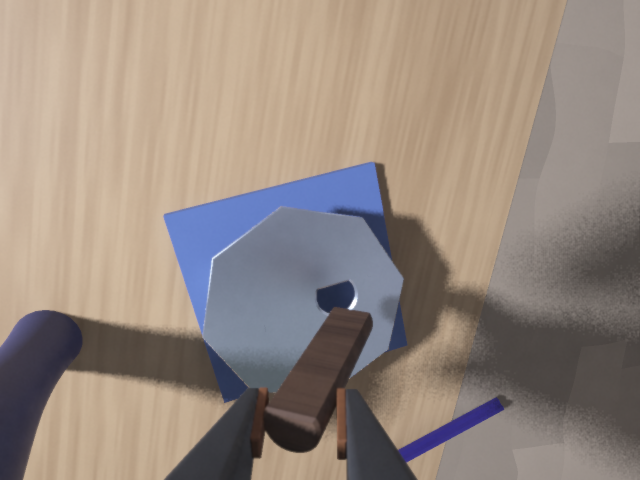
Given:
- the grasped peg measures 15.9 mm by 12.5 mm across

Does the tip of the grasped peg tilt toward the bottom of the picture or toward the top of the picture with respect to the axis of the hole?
up
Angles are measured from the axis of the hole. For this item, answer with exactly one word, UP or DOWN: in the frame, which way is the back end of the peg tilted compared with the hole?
DOWN
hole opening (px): (336, 296)
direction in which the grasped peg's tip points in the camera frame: [0.31, -0.32, 0.89]
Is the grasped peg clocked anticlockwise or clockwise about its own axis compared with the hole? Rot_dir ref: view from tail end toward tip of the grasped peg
clockwise
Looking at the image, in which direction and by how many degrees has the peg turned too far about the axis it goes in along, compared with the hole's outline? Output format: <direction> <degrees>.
clockwise 13
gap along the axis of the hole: 24 mm
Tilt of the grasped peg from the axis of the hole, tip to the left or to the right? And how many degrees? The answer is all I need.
right, 31°
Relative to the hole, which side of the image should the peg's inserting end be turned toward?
Left
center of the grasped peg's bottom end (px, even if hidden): (352, 319)
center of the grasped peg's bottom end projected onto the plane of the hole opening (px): (336, 296)
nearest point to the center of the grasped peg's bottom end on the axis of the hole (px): (352, 320)
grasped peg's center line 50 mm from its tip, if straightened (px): (403, 396)
